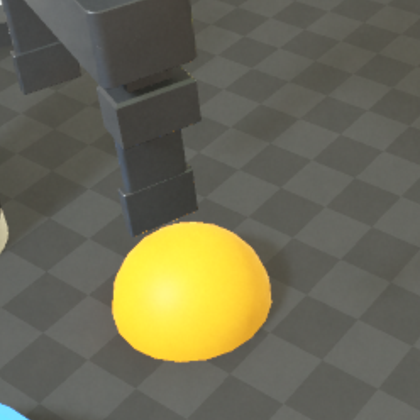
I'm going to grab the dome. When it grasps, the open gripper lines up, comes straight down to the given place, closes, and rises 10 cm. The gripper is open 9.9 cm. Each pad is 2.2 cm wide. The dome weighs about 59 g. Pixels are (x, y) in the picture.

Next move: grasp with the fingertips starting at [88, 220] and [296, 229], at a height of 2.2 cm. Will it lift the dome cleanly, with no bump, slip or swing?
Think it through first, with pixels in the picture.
Way in: clear.
The fingers overlap it by 1.0 cm from their tips.
They meet a corner or a slope.
That's too steep for friction to hold.
Answer: No.
